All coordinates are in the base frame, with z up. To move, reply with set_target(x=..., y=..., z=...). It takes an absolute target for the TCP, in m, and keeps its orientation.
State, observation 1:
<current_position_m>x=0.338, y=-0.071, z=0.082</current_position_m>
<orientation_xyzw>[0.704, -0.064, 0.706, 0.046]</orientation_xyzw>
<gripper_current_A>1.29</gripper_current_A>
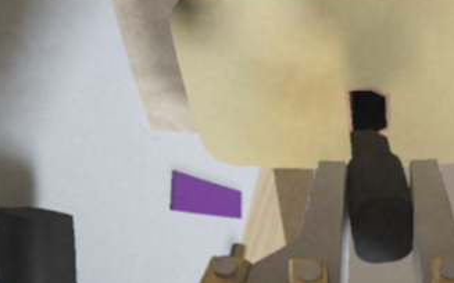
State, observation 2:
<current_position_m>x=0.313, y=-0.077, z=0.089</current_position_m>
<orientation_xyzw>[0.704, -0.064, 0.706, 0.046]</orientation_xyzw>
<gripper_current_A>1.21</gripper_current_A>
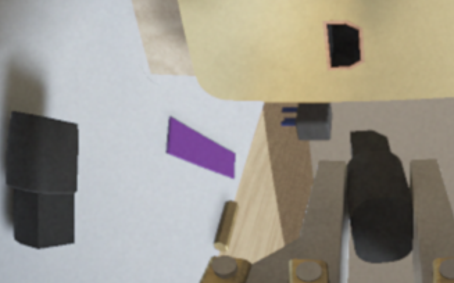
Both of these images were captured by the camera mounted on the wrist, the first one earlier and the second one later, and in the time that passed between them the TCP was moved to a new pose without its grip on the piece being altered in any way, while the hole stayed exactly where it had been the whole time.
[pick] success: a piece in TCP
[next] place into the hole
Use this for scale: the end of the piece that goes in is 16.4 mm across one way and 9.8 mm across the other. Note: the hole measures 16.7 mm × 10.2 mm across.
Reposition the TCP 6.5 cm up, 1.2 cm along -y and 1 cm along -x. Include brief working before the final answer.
Now at x=0.313, y=-0.077, z=0.089
Move by x=-0.010, y=-0.012, z=0.065
x: 0.313 - 0.010 = 0.303
y: -0.077 - 0.012 = -0.089
z: 0.089 + 0.065 = 0.154
=> set_target(x=0.303, y=-0.089, z=0.154)

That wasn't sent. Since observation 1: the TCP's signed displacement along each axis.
x=-0.025, y=-0.006, z=0.007
